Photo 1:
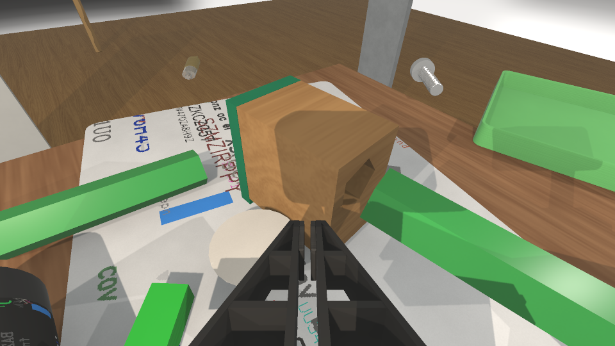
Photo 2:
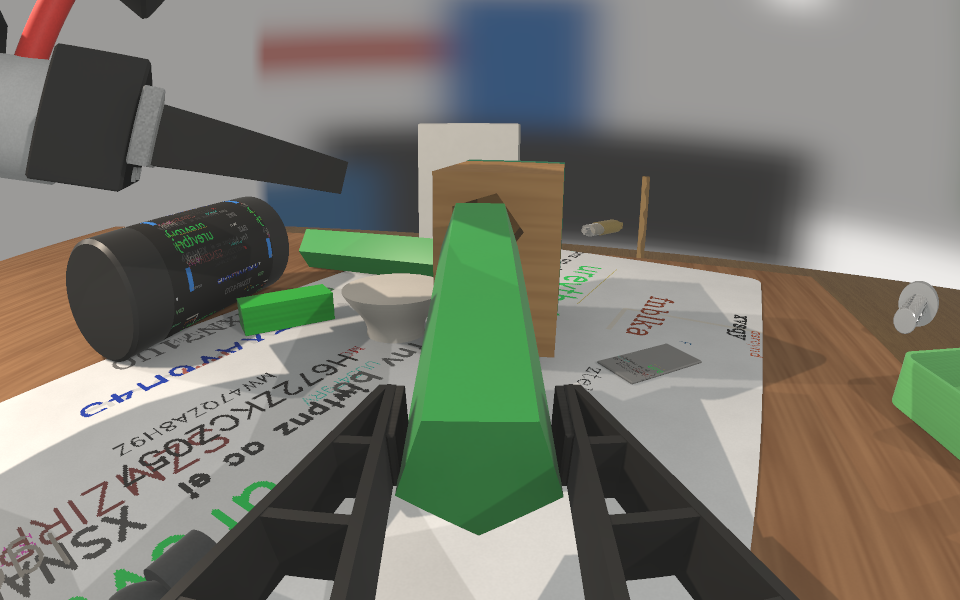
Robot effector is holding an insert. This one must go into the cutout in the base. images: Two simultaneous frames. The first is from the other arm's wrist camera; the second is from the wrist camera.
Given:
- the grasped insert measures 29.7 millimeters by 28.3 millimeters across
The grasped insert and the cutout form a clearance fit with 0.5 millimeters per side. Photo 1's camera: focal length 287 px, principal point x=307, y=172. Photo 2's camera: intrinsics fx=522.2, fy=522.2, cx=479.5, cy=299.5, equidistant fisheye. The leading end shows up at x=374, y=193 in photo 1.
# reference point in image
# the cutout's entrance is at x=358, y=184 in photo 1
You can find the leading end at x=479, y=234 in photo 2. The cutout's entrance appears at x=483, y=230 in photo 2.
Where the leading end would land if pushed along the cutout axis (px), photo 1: x=358, y=183

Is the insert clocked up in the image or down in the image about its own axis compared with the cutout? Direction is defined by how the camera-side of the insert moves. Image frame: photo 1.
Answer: Up
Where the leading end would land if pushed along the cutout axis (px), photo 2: x=483, y=229
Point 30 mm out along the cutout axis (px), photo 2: x=470, y=246
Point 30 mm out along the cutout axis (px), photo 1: x=408, y=215
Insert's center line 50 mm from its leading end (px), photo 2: x=479, y=288
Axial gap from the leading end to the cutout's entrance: 10.4 mm

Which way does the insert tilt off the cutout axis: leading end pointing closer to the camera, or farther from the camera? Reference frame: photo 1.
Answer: Closer

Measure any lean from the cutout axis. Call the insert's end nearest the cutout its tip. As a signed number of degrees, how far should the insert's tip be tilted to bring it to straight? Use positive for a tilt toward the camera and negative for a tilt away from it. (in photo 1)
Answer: -11.6°
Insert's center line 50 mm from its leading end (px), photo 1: x=469, y=248
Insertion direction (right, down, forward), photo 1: [-0.72, -0.48, 0.50]

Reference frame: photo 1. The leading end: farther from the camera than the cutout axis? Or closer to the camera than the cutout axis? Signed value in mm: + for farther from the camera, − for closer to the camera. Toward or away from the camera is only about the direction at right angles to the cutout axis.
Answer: -0.2

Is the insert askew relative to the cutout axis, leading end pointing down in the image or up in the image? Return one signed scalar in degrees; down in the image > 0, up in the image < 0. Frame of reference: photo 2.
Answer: -7.3
